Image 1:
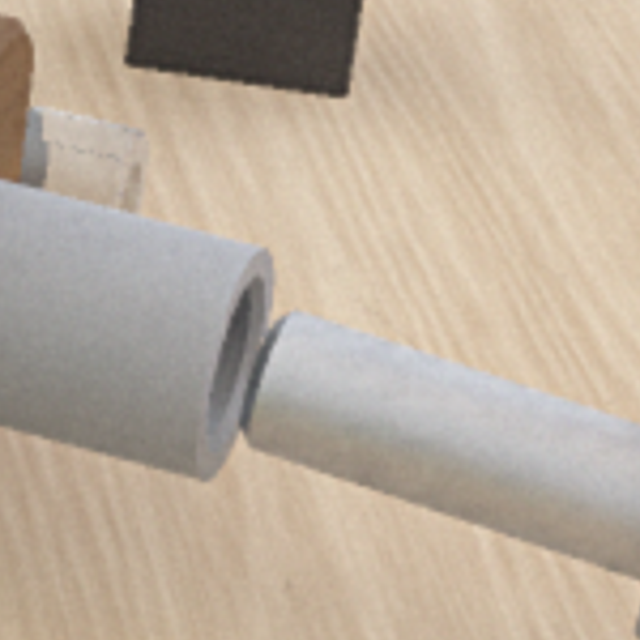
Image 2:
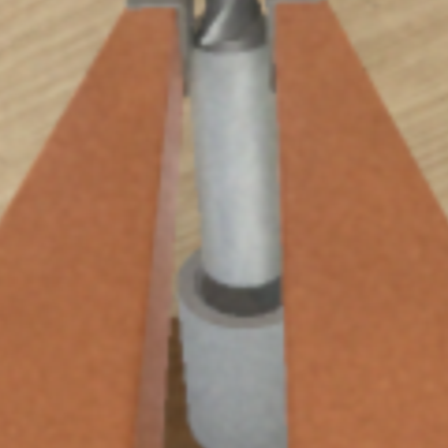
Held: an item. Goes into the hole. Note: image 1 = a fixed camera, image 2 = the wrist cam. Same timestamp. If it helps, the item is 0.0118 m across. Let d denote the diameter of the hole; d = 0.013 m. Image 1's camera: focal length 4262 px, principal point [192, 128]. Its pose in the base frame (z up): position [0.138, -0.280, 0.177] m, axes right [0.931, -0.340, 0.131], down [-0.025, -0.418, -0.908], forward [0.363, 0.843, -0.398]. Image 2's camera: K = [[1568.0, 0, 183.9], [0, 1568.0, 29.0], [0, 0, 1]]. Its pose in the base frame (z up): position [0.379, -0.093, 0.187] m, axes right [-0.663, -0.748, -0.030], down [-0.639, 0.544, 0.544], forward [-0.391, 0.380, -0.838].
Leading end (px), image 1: [260, 374]
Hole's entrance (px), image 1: [236, 364]
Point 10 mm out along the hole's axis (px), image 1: [353, 395]
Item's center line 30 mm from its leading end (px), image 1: [613, 493]
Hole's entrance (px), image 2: [247, 279]
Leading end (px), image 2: [245, 266]
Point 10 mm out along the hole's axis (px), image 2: [243, 224]
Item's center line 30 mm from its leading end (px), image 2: [233, 79]
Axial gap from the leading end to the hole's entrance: 2.1 mm
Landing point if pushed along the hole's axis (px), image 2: [246, 278]
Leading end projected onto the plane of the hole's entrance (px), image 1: [235, 368]

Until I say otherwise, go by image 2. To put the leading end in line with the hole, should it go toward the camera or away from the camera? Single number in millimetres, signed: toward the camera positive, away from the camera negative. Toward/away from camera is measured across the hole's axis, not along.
+0.3

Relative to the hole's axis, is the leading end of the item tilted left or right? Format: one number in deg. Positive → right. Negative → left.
+0.3

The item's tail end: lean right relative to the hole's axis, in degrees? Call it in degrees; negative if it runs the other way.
-0.3

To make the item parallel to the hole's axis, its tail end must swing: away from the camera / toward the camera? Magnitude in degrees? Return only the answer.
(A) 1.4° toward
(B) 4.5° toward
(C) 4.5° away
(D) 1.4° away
B

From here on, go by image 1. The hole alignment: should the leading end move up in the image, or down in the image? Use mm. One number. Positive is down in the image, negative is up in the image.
-0.3
